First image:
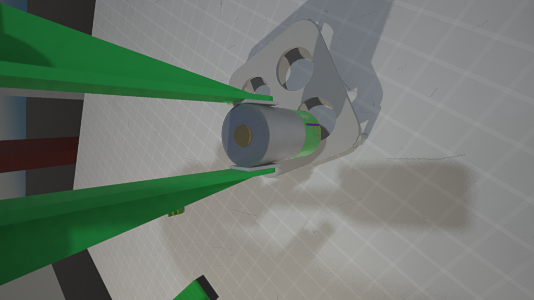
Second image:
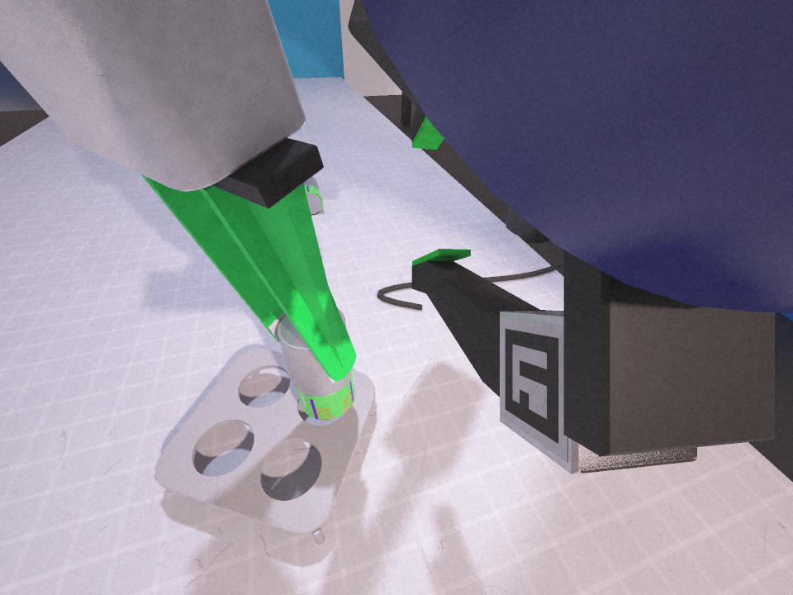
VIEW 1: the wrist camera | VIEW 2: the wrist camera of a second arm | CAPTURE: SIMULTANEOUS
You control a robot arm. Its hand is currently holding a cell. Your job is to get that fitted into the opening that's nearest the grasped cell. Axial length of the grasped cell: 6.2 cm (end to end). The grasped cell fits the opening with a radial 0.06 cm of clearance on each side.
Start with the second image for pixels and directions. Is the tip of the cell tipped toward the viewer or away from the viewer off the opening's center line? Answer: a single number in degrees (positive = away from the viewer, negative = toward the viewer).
-2

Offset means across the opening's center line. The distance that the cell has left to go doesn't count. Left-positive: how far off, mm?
-4 mm

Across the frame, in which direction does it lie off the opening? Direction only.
right

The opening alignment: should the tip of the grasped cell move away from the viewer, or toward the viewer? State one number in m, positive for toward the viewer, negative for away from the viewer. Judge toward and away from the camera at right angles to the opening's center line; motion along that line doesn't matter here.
-0.010

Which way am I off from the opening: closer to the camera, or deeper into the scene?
Closer to the camera.

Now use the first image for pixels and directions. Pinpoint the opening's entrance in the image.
(314, 119)

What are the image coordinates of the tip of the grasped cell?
(299, 133)

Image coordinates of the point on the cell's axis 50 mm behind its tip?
(256, 135)

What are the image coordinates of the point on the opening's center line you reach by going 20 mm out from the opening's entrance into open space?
(302, 119)

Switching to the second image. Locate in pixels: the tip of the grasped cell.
(328, 395)

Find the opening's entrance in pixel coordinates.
(323, 401)

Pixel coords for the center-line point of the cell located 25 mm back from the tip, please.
(322, 369)

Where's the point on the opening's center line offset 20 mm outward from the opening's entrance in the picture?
(319, 383)

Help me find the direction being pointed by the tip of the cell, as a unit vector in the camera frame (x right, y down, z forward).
[0.01, 0.76, 0.65]

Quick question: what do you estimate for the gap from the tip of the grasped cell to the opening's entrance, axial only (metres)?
0.019 m

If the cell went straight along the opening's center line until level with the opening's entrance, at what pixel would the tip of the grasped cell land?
(331, 412)

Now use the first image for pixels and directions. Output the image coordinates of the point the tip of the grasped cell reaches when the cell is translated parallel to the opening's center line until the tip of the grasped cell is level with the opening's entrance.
(311, 132)
